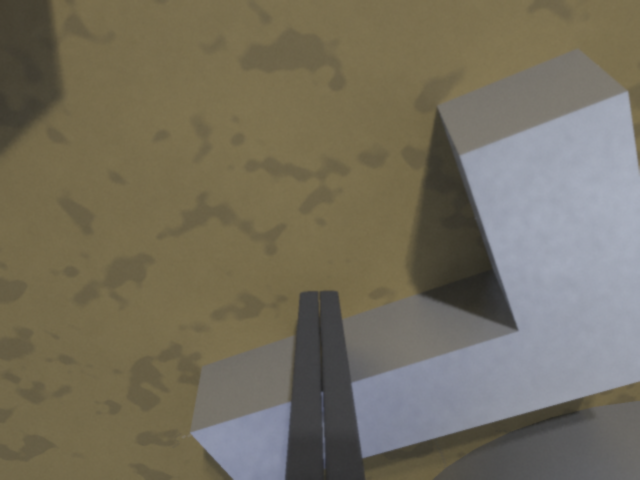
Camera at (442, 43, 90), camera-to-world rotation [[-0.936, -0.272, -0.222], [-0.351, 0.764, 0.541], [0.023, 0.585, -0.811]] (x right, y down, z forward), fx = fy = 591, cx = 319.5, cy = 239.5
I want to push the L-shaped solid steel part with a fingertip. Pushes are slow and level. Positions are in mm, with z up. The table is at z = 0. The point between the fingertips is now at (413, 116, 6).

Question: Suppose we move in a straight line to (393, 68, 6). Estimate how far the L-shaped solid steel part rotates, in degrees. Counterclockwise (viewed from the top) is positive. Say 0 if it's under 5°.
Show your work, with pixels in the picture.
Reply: The push goes from (319, 313) to (544, 128).
In the picture, it goes mostly right.
The center of mass is at (447, 326). Projected to the push's height, it's at (444, 315).
The push's line passes above the center of mass.
Pushing right, above the center of mass, turns it clockwise.
Answer: -19

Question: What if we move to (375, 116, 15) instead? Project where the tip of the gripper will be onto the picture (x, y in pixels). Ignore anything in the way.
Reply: (501, 392)

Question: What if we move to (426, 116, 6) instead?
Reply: (255, 296)
